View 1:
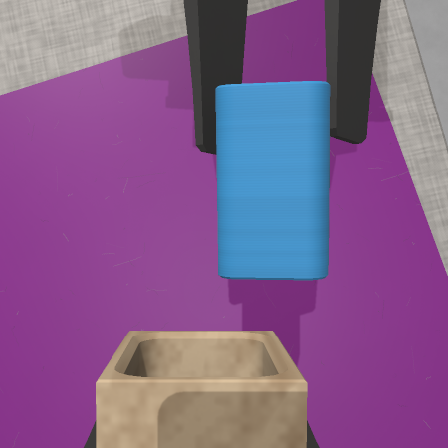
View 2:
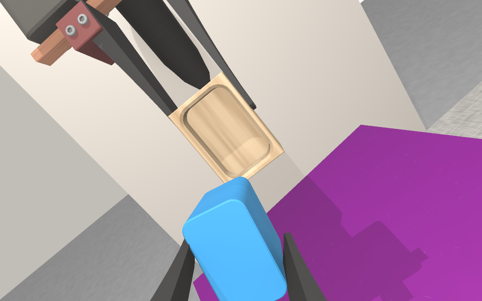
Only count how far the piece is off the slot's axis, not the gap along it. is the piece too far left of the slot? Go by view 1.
no
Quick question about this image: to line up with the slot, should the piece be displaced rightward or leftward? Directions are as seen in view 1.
It should be displaced leftward.
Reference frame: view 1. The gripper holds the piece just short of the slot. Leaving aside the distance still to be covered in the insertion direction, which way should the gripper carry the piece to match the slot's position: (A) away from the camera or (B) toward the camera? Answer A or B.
B
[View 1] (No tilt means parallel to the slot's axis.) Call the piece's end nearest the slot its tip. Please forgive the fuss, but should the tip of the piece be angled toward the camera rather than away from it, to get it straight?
Yes
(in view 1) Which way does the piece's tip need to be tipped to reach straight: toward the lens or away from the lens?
Toward the lens, by 5°.
